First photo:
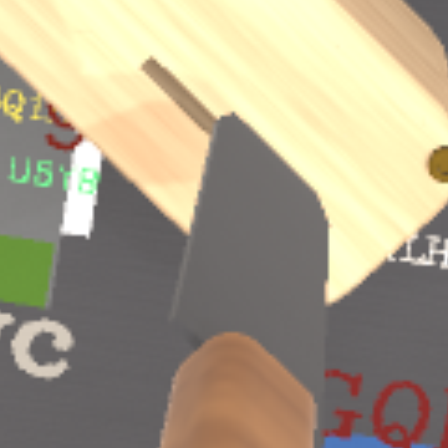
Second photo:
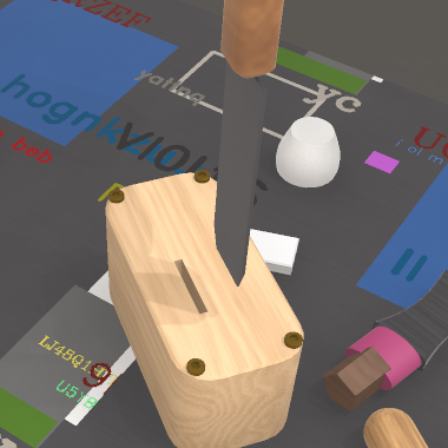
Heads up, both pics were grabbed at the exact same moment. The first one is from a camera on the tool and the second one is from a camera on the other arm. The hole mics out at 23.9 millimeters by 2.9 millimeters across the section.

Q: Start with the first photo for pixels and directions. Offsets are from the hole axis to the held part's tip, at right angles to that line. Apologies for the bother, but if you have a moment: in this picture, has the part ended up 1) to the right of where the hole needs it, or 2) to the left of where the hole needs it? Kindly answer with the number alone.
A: 1
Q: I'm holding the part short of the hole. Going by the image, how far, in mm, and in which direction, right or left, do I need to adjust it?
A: 12 mm, left
